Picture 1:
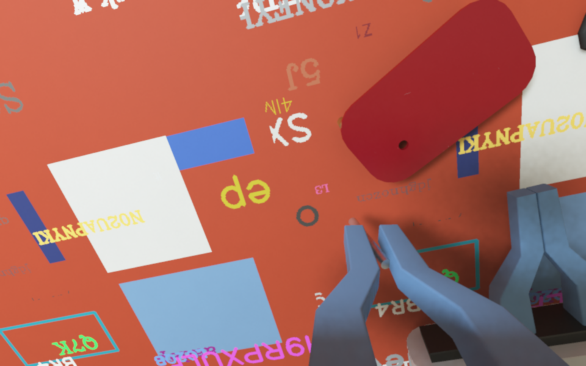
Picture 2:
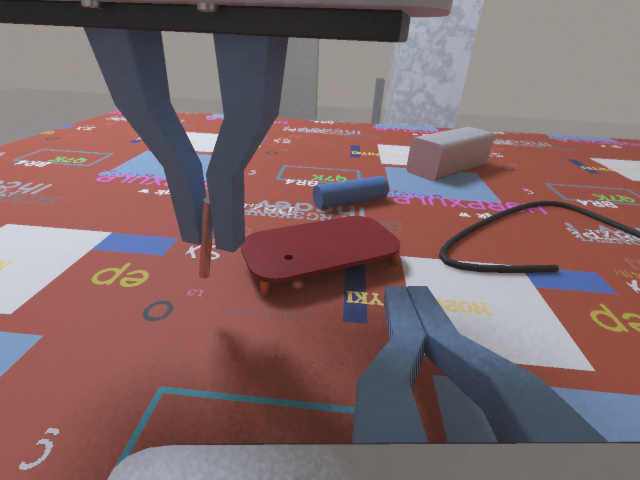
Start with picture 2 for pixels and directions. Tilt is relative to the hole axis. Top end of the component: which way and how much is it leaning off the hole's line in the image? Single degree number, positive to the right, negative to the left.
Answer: 10°

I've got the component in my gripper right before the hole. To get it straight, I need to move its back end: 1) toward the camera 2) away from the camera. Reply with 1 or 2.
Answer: 2

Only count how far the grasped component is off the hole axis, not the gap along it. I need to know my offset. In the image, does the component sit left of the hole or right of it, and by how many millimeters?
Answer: Left of it, 37.6 mm

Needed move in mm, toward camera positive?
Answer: -19.2 mm

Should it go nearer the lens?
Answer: No

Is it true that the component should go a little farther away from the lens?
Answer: Yes
